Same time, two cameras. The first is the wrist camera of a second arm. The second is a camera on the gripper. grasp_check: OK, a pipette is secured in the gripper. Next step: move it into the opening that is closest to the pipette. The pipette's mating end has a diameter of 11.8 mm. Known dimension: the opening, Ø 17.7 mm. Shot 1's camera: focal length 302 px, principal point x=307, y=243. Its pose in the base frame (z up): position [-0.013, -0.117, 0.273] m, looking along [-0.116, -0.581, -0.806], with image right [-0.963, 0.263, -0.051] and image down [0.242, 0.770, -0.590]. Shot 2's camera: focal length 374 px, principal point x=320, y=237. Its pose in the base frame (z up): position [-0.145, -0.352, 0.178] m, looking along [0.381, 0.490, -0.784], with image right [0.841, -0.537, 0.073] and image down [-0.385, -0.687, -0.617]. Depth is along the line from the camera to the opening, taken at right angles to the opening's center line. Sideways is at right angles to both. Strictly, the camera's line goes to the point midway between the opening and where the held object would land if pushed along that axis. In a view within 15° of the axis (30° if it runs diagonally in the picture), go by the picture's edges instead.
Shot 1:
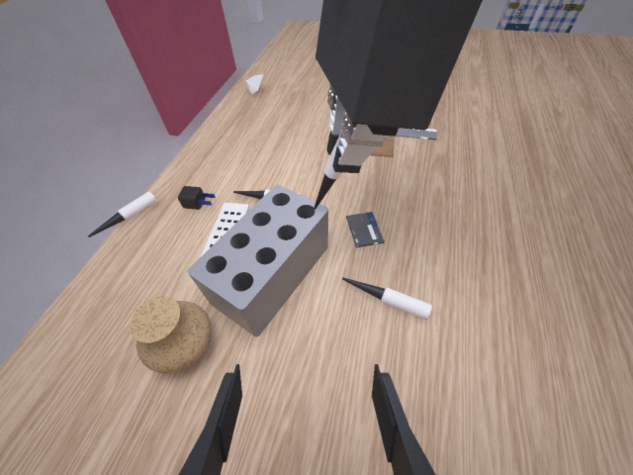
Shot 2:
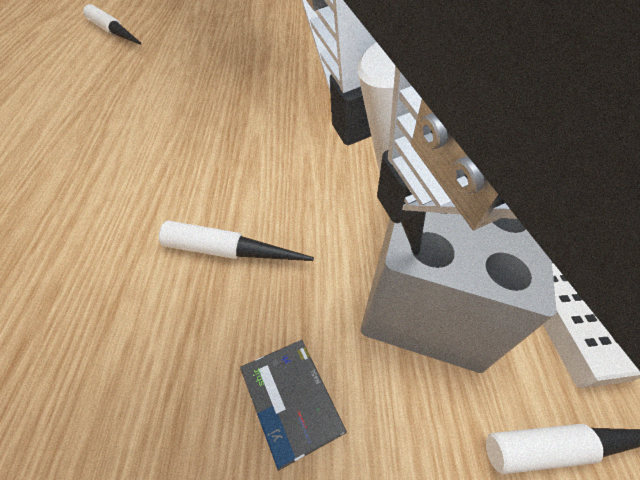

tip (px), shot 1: x=314, y=208
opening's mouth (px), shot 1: x=305, y=211
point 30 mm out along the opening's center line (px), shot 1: x=303, y=187
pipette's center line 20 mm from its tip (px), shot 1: x=322, y=193
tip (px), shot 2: x=416, y=252
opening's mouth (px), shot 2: x=432, y=249
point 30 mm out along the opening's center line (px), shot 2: x=460, y=196
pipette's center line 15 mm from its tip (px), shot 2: x=414, y=233
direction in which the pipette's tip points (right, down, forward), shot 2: [0.27, 0.47, 0.84]
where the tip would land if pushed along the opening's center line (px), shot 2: x=414, y=255
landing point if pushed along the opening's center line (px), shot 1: x=315, y=210
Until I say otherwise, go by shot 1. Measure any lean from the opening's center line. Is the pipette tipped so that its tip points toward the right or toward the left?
Its tip points toward the left.
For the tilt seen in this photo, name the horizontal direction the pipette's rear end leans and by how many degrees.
Right, 21°
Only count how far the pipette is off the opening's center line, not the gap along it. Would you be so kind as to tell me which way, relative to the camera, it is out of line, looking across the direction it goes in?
Away from the camera
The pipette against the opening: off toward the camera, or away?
away
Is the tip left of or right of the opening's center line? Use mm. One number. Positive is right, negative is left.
9
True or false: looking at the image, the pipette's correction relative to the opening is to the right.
False
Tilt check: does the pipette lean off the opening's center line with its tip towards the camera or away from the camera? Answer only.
towards
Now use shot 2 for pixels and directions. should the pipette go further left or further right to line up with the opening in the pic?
further right
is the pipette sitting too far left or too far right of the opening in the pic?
too far left
